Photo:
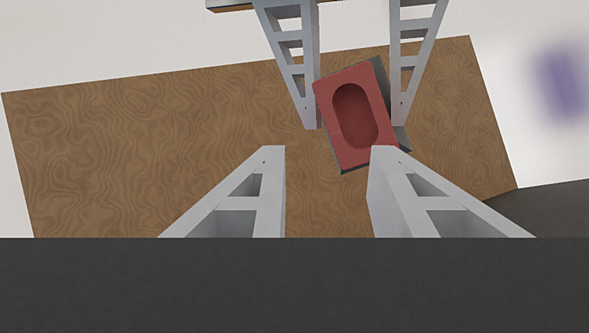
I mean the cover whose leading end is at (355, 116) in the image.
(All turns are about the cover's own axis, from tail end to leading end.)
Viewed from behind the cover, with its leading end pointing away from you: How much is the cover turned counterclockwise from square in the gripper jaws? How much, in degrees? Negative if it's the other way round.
-18
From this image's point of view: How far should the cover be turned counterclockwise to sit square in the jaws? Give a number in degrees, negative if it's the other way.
-18
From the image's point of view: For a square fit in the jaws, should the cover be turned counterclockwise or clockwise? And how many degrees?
18° clockwise
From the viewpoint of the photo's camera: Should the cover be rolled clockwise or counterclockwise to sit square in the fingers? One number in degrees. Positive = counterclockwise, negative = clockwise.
-18
